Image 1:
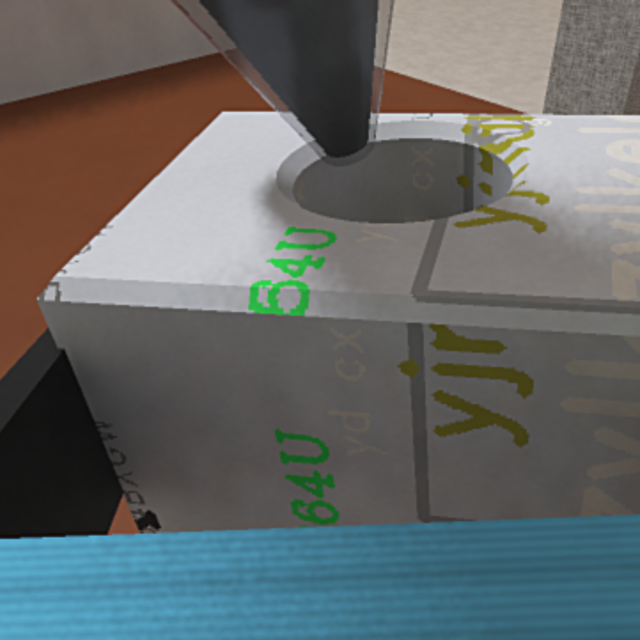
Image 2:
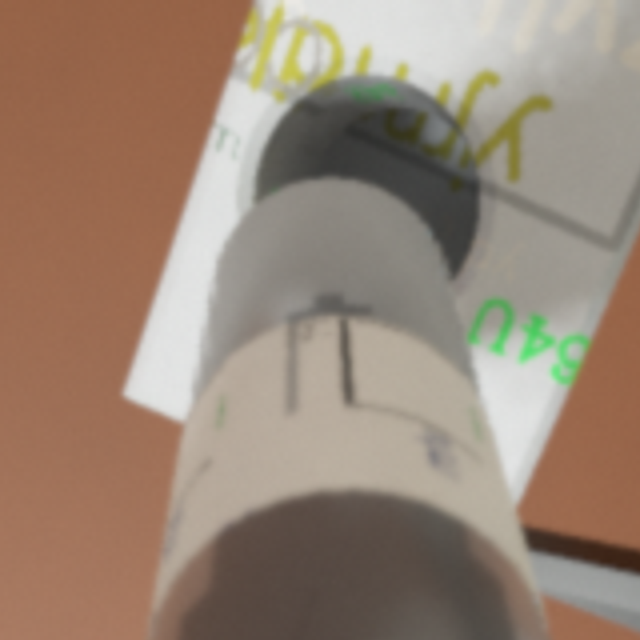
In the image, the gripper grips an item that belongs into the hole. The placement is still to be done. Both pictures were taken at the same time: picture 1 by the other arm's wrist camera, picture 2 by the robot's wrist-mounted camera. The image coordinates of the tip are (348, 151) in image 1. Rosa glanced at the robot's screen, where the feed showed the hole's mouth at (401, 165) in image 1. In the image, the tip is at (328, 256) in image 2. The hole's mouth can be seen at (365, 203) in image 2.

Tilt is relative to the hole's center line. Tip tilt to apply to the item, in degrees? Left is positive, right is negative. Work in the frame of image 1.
+11°
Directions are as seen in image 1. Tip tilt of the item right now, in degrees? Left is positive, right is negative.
-11°
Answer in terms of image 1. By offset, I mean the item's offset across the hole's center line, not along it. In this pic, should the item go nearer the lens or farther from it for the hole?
Nearer
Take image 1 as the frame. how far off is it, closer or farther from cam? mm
farther, 2.9 mm
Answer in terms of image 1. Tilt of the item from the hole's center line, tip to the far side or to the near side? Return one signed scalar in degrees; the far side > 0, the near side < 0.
8
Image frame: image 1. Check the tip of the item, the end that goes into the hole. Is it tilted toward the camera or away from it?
Away from it
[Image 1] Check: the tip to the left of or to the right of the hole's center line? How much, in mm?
Left, 5.5 mm
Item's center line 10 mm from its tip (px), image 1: (319, 58)
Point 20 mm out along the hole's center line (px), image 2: (348, 201)
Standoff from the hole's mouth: 0.8 mm
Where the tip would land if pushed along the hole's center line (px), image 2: (329, 256)
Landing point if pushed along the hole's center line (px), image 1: (349, 158)
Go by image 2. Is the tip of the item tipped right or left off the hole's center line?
Left
